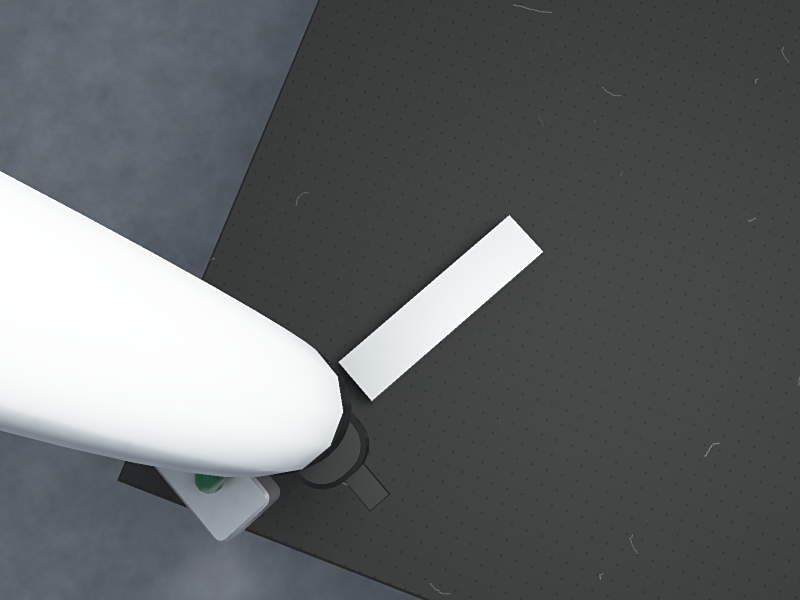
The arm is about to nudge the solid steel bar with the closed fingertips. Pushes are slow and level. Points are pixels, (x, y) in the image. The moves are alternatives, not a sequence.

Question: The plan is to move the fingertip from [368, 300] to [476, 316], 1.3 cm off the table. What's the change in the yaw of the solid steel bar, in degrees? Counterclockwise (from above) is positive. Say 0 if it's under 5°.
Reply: 12

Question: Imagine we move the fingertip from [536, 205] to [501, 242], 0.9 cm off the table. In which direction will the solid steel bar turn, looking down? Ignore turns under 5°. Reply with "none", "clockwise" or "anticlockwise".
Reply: none

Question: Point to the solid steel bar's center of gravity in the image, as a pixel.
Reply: [441, 308]
